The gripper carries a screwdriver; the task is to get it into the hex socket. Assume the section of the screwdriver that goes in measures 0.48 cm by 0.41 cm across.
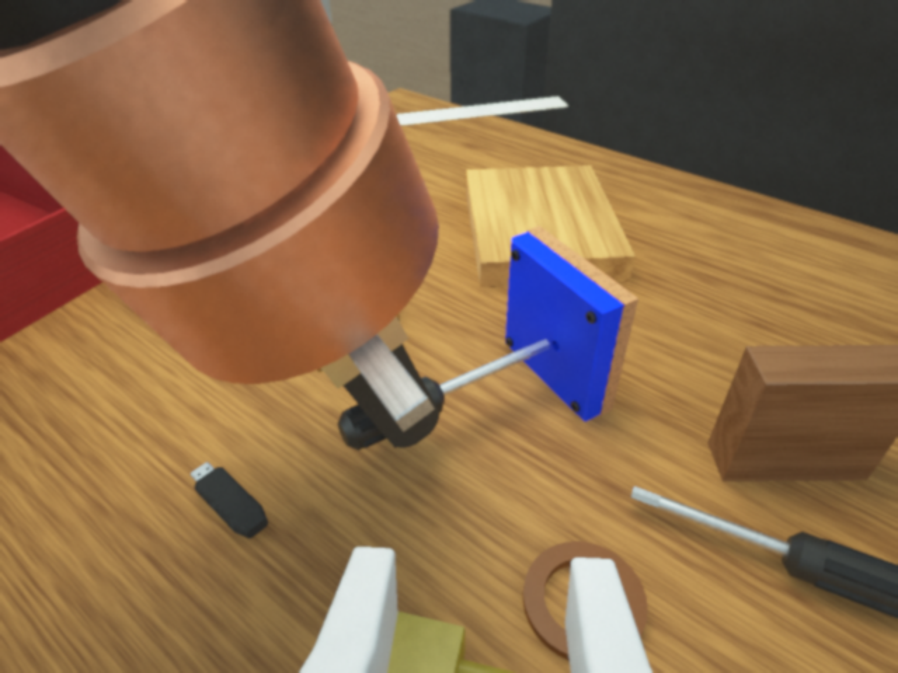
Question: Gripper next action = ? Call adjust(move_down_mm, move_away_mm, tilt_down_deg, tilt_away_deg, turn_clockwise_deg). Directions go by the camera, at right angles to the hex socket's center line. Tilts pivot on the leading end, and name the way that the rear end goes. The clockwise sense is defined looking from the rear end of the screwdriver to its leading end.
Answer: adjust(2.3, -2.1, 0, 0, 11)
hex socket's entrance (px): [555, 346]
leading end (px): [546, 344]
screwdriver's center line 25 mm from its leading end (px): [498, 365]
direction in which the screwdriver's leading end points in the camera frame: [0.86, -0.35, 0.38]
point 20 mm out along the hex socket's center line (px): [517, 363]
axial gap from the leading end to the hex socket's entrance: 2.2 mm
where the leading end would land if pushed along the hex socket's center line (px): [551, 342]
